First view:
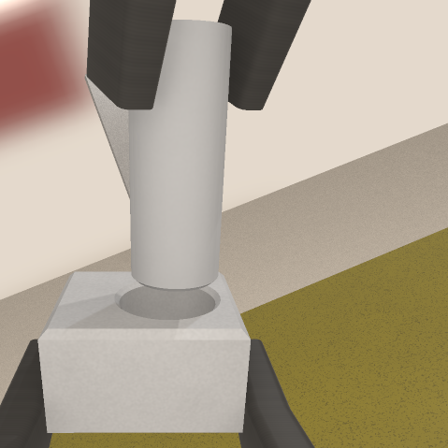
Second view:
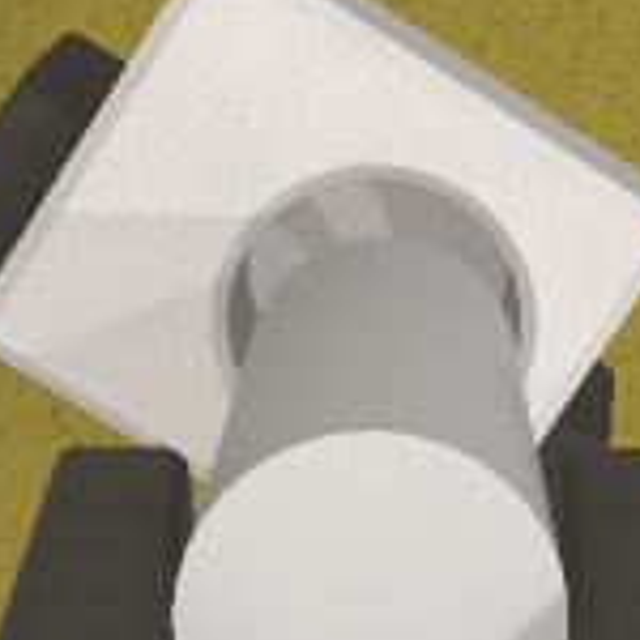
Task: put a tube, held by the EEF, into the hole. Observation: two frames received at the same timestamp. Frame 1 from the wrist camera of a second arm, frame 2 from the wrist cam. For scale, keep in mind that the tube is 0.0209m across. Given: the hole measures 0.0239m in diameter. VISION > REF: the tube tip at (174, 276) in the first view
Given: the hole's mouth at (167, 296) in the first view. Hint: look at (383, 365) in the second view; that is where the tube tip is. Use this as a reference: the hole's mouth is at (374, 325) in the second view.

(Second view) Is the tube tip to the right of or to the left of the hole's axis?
right
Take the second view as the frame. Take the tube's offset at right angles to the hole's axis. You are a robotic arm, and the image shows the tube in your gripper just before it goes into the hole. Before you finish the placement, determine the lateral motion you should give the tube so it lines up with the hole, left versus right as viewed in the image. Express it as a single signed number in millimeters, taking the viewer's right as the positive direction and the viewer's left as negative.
-0.8 mm
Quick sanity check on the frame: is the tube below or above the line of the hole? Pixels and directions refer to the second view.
Below
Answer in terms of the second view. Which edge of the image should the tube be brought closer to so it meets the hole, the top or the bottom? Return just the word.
top
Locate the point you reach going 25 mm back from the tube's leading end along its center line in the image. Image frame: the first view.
(176, 171)
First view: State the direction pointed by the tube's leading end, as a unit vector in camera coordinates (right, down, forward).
[0.00, 0.93, 0.36]
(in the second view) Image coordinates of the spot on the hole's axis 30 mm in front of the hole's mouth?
(366, 432)
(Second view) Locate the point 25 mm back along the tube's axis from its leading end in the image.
(378, 462)
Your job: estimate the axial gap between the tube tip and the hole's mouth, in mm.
5.7
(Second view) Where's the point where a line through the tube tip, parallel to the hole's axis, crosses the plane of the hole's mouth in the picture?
(384, 346)
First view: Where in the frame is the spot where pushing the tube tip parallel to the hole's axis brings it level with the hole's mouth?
(174, 298)
